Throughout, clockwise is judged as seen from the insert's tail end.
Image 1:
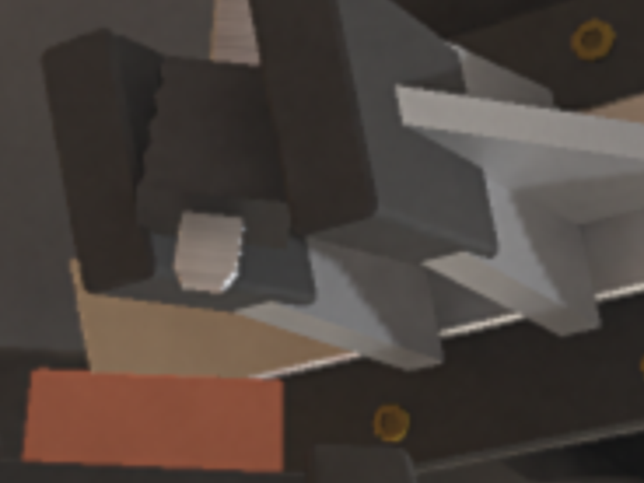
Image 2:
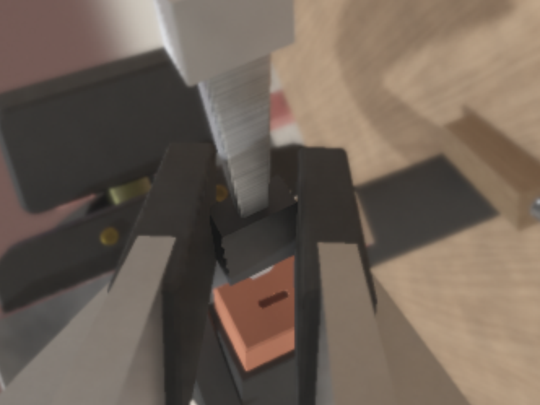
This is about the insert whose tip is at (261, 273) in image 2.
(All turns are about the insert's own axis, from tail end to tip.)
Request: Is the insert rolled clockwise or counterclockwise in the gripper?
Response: counterclockwise
